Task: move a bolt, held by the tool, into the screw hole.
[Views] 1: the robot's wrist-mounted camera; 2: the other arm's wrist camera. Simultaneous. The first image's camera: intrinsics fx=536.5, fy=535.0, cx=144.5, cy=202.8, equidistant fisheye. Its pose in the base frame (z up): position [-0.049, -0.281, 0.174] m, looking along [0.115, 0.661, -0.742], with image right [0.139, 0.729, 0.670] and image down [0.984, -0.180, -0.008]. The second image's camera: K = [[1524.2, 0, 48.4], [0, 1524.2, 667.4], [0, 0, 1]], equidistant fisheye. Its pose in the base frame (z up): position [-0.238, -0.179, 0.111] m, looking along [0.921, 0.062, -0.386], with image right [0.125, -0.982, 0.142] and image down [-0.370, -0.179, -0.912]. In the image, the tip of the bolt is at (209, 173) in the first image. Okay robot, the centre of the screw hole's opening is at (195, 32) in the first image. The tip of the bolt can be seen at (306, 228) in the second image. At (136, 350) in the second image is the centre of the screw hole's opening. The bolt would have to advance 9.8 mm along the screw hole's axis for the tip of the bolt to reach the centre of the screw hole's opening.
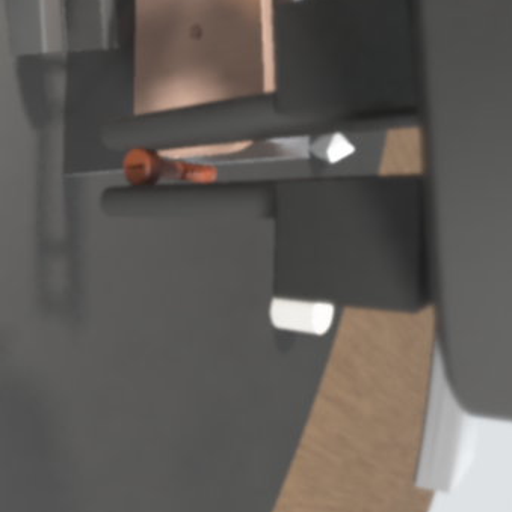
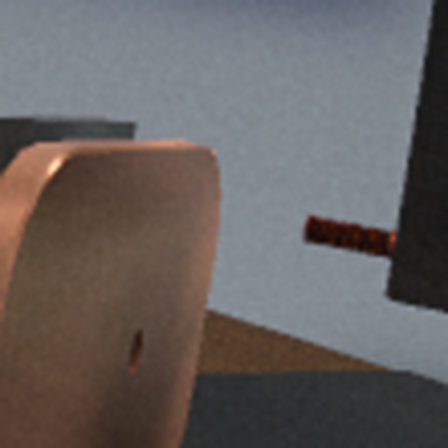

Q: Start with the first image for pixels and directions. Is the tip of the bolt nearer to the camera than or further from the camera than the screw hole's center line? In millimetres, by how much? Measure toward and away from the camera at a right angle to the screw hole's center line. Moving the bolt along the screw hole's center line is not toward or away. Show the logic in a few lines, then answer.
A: The first image: tip at (209, 173), screw hole at (195, 32)
The second image: tip at (306, 228), screw hole at (136, 350)
Let g be the gap along the axis, d the offset away from the first image's camera, and s the offset downward in the first image
s ≈ 32.8 mm
In the first image it looks -13.7 mm out along the axis: 0.72 g + 0.69 d - 0.11 s = -13.7
In the second image it looks -20.2 mm across the axis (down is positive): 0.99 d + 0.14 s = -20.2
Solving: g = 10.0 mm, d = -25.0 mm
Answer: nearer, 25.0 mm
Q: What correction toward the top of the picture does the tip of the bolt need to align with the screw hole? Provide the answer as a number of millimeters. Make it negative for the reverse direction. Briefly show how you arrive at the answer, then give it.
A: Tip at (209, 173), screw hole at (195, 32)
Gap along the axis ≈ 9.8 mm
Pushed straight in, it lands at (235, 176)
Its miss has a component of 129.7 px toward the bottom of the picture
Scale that way ≈ 3.95 px/mm
Offset = 129.7 / 3.95 = 32.8 mm
Answer: 32.8
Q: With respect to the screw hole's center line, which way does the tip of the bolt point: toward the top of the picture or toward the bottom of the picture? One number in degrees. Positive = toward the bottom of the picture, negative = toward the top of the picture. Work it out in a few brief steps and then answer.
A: Tip at (209, 173)
20 mm back along its center line: (144, 167)
If it were straight, that would be at (143, 167)
The difference has a component of 0.6 px toward the top of the picture
At about 4.95 px/mm, that's 0.6 / 4.95 = 0.1 mm
Its tail end leans asin(0.1 / 20) = 0° that way
Answer: 0
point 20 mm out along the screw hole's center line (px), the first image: (138, 13)
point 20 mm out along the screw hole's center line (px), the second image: (317, 390)
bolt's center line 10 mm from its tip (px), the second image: (382, 243)
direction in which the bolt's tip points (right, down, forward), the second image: [-0.94, -0.23, 0.25]
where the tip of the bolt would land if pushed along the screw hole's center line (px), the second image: (233, 214)
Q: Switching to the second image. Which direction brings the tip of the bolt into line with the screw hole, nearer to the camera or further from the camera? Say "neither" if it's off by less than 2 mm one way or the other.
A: nearer
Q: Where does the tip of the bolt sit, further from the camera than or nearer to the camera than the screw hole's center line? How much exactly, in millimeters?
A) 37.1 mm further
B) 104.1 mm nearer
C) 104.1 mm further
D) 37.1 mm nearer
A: A
